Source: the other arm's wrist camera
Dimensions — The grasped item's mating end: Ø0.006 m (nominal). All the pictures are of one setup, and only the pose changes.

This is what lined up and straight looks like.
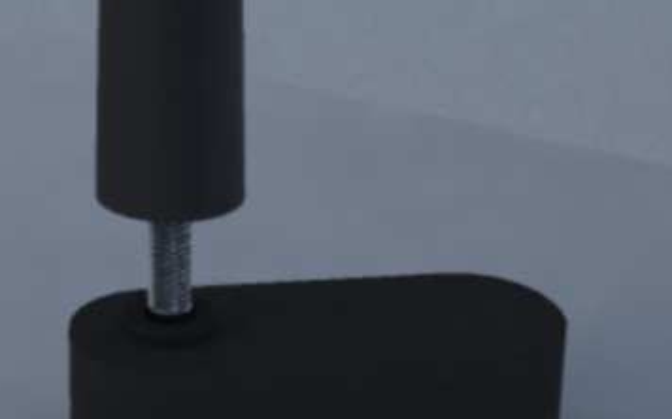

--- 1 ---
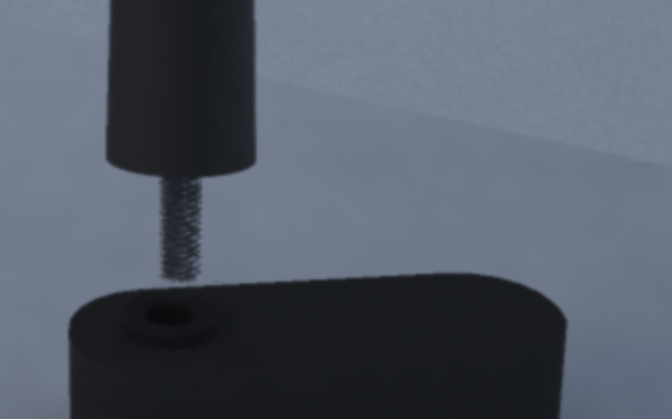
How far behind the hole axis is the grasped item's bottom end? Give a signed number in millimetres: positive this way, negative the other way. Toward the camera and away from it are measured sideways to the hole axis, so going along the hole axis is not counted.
-1
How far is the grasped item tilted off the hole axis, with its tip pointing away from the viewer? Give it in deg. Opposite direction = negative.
-6
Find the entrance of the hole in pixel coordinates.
(169, 311)

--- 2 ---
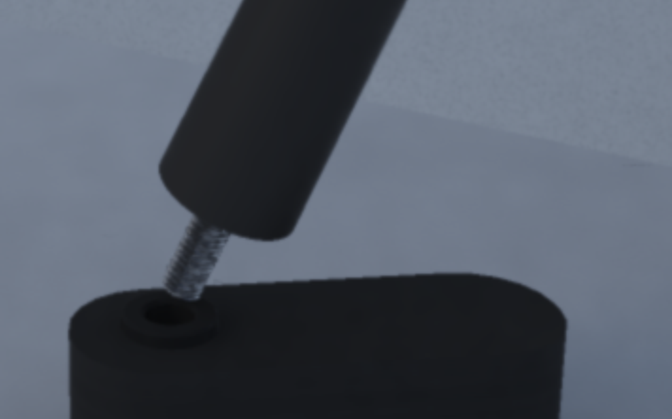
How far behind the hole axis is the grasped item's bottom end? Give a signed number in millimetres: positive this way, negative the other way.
+5
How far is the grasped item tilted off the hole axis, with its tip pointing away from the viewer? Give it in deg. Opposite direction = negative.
+8
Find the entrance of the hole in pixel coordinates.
(169, 311)

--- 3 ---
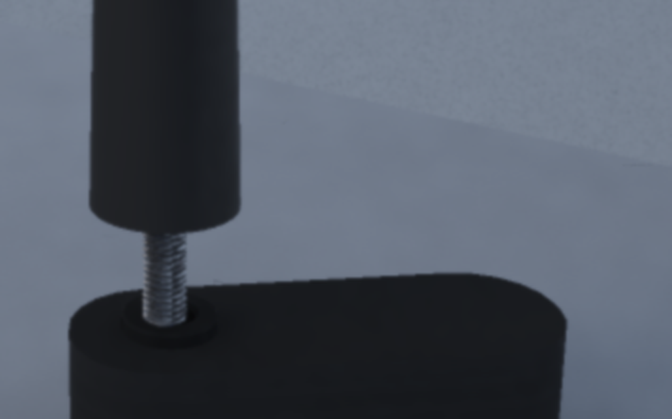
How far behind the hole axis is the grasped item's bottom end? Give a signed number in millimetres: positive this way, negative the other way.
-2
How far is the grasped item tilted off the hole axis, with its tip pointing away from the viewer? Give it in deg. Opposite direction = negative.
0
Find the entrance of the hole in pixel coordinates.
(169, 311)

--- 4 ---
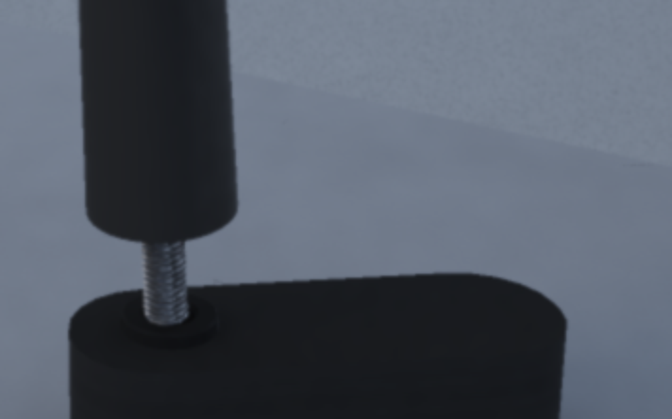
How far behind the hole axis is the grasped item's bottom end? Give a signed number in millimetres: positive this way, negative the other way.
-2
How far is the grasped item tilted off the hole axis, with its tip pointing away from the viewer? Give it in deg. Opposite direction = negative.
+5
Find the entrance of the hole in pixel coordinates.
(169, 311)

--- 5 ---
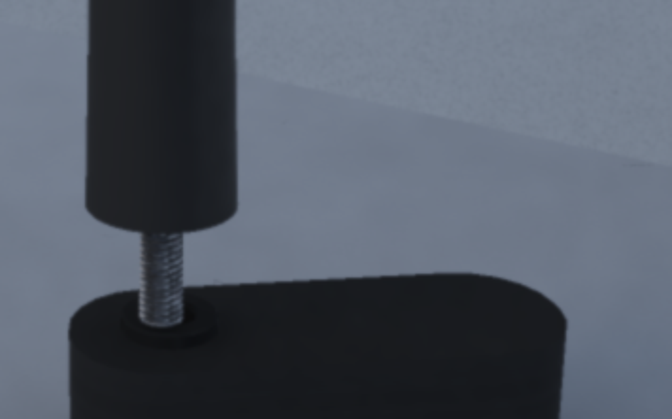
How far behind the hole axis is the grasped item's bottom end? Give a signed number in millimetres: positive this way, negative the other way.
-3
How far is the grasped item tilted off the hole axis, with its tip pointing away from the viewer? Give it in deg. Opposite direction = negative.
0
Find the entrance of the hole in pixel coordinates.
(169, 311)

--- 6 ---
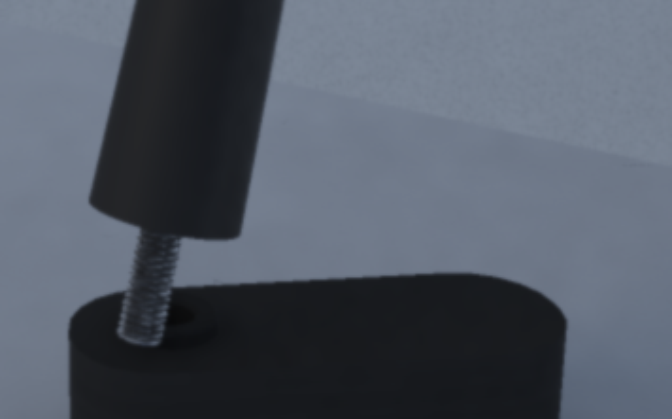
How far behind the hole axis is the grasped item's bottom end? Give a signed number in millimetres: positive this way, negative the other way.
-9
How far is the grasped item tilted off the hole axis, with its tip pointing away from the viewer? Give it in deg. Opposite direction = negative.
-10
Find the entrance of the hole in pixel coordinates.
(169, 311)

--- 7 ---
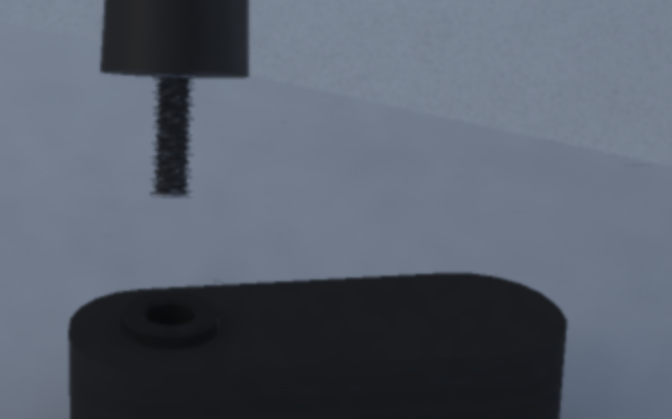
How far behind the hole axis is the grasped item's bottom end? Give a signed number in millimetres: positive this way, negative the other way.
0
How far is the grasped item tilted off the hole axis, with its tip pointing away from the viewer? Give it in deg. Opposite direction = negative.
-20
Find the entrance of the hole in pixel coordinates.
(169, 311)
